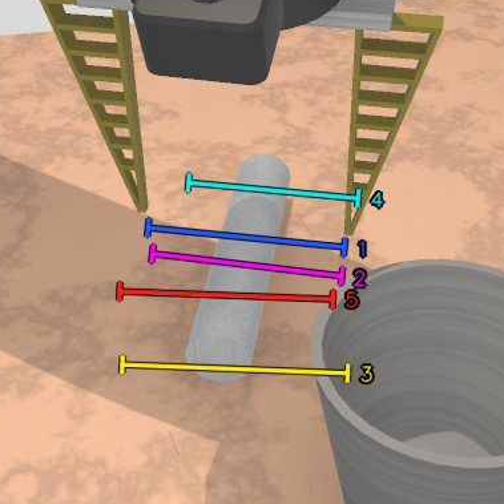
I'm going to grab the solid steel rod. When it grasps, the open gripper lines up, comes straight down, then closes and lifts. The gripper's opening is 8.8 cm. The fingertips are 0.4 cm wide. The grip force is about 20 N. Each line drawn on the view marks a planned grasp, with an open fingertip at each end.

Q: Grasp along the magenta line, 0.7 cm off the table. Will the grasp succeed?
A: Yes
